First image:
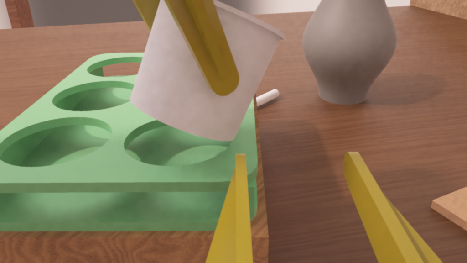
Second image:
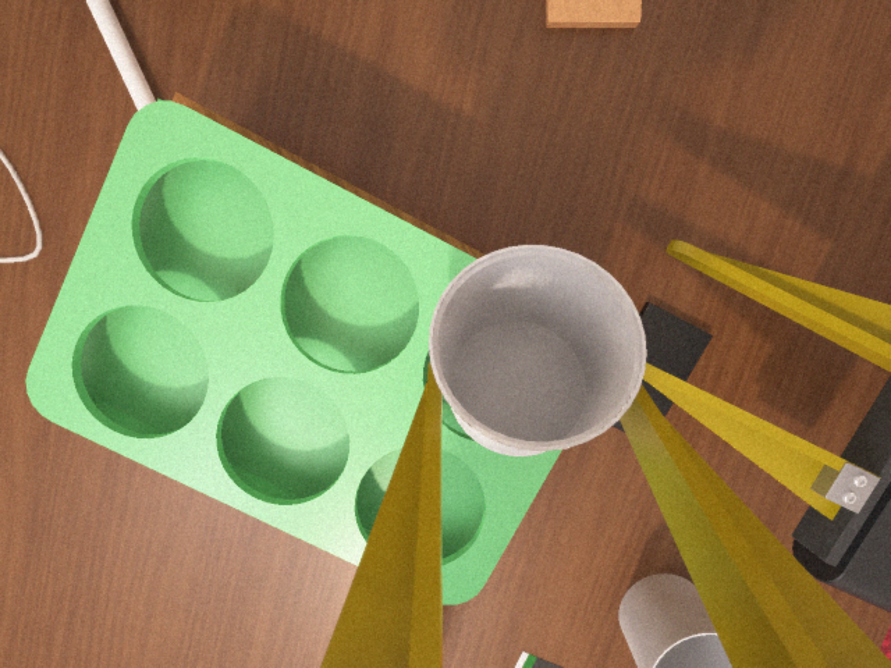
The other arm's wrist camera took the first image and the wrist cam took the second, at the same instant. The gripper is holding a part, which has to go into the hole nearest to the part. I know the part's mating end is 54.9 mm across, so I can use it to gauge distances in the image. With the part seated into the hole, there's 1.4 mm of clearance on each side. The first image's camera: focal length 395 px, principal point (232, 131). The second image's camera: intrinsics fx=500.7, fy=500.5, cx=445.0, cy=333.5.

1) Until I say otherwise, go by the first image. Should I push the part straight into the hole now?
No. Tilt the part's rear end 25 degrees left and 11 degrees towards the camera, pivoting on its leading end. Move the part 3 mm left and 8 mm away from the camera. Then guide it straight in.
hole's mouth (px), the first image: (178, 137)
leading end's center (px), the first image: (183, 117)
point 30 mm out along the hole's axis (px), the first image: (174, 84)
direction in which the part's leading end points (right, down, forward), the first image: [-0.38, 0.91, 0.19]
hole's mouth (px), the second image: (490, 377)
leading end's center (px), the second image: (517, 384)
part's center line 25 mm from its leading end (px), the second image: (524, 368)
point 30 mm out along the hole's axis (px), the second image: (498, 396)
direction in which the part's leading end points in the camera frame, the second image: [0.04, 0.33, 0.94]
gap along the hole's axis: 15 mm
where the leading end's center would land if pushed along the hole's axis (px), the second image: (512, 376)
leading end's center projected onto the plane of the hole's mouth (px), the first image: (185, 144)
